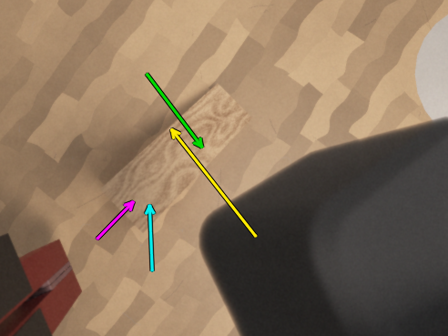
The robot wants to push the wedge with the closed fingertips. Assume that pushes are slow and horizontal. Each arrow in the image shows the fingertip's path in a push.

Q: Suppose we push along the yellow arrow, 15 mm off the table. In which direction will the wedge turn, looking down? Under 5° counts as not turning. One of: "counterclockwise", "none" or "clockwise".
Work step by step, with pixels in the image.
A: The push goes from [255, 235] to [172, 130].
In the image, it goes mostly up.
The center of mass is at [167, 166].
The push's line passes right of the center of mass.
Pushing up, right of the center of mass, turns it counterclockwise.
Answer: counterclockwise
